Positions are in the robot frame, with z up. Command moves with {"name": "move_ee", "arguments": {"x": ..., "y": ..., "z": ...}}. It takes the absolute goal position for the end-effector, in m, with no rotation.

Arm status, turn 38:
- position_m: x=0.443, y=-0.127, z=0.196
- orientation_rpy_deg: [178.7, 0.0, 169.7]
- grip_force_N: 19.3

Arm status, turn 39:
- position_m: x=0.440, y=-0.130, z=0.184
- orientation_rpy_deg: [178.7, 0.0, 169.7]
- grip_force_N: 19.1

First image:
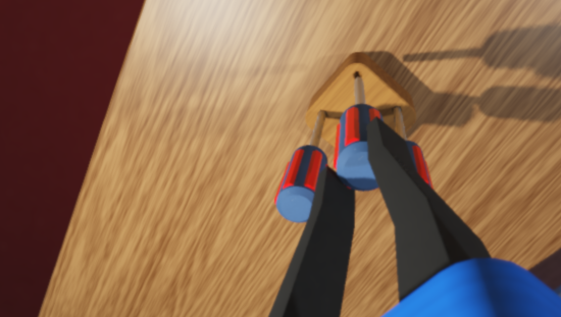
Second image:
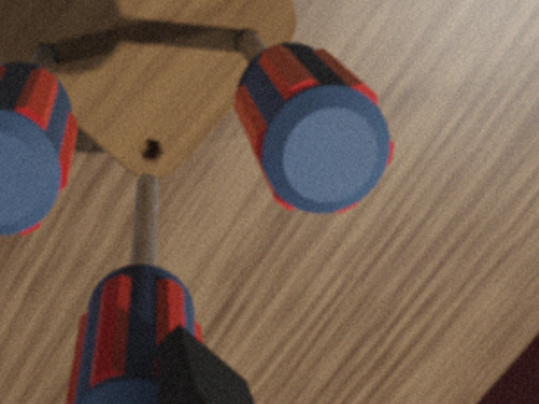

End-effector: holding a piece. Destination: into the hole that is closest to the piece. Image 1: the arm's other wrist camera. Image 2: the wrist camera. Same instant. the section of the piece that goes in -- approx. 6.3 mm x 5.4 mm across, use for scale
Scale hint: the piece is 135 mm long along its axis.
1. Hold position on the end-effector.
{"name": "move_ee", "arguments": {"x": 0.440, "y": -0.130, "z": 0.184}}
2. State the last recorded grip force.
19.1 N
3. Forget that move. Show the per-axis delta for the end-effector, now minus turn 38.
x=-0.003, y=-0.003, z=-0.012
